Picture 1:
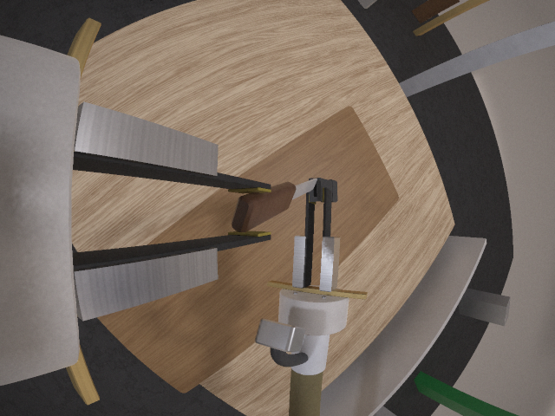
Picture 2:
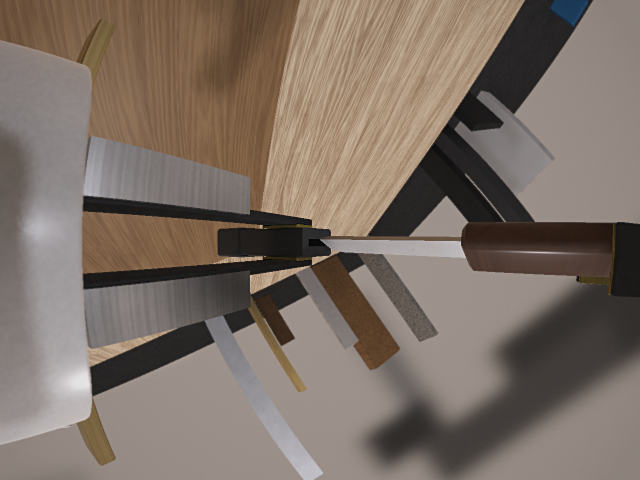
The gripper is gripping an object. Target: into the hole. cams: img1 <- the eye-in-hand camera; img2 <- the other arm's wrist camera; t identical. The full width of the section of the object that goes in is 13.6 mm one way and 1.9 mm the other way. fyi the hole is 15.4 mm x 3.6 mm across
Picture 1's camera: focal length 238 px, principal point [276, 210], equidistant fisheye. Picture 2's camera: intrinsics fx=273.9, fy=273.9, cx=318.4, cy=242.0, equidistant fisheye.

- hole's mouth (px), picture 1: [314, 189]
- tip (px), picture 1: [315, 183]
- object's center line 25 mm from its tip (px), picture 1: [307, 186]
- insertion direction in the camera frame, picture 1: [0.48, -0.04, 0.87]
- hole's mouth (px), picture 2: [317, 242]
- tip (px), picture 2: [326, 244]
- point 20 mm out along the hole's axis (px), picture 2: [352, 242]
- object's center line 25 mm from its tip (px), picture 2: [365, 245]
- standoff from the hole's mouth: 1.1 mm
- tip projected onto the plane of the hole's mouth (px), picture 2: [324, 244]
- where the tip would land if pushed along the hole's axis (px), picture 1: [315, 183]
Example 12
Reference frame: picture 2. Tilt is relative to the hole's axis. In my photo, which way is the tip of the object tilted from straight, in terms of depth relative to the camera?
Away from the camera
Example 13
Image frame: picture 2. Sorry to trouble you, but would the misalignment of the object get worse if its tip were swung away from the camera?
Yes
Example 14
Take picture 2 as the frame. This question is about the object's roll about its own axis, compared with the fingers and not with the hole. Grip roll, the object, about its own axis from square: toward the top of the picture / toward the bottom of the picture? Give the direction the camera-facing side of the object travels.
up
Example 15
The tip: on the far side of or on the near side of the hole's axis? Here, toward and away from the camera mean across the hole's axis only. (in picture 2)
far side
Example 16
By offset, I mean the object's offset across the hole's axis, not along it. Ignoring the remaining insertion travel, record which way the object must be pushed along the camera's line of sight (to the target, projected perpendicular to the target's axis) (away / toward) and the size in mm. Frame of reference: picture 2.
Toward, 6.7 mm
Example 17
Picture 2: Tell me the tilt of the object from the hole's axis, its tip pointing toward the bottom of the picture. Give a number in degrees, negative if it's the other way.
-1
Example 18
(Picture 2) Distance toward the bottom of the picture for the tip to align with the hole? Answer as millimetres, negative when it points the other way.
-0.9
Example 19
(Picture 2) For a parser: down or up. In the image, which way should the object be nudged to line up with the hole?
up
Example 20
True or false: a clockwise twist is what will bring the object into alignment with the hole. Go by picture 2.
False
